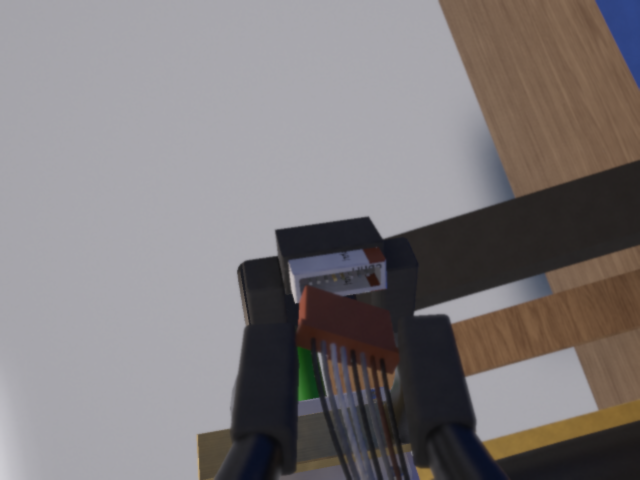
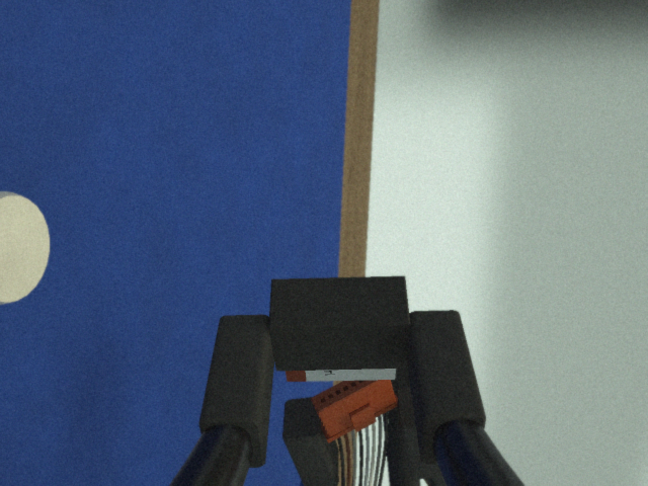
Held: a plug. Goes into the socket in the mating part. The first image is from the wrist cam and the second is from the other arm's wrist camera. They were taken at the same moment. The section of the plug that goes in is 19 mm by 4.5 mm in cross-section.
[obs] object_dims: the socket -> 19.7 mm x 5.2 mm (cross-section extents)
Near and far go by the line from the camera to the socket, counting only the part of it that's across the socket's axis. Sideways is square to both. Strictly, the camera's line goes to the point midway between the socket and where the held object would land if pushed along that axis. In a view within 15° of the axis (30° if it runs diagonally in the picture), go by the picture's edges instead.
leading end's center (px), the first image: [344, 305]
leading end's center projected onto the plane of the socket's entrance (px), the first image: [331, 272]
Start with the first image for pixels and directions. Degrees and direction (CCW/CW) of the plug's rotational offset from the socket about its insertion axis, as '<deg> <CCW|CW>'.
24.5 CW
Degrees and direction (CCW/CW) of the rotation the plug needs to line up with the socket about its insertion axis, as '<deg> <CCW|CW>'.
24.5 CCW
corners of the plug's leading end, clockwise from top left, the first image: [306, 283], [390, 310], [382, 327], [299, 301]
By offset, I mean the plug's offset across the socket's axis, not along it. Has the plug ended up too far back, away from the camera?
No
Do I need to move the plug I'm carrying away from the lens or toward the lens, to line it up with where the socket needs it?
I need to move it away from the lens.
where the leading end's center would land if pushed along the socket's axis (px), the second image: [349, 351]
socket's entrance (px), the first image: [340, 282]
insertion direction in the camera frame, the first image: [-0.16, -0.41, 0.90]
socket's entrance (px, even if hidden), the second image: [340, 364]
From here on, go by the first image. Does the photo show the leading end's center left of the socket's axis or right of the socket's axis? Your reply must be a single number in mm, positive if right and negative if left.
-1.2
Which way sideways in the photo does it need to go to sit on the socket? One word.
right
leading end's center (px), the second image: [349, 386]
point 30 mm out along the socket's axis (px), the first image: [370, 353]
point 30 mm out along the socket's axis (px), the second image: [341, 424]
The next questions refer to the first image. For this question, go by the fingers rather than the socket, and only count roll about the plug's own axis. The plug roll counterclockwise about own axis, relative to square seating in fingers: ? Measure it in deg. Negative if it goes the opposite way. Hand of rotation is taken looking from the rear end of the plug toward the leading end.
-23.7
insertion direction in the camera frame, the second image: [-0.03, -0.64, -0.77]
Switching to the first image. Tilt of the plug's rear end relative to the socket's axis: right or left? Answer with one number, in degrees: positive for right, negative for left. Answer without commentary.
-9.2
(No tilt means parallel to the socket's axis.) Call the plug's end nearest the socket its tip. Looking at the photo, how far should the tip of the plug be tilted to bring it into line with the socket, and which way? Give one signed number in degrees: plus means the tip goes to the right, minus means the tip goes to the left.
-9.2°
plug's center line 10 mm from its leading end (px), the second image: [356, 405]
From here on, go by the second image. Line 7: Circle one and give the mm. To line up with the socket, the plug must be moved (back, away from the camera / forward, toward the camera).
Forward, toward the camera, 3.0 mm
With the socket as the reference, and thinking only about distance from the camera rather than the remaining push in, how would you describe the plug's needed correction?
Closer to the camera
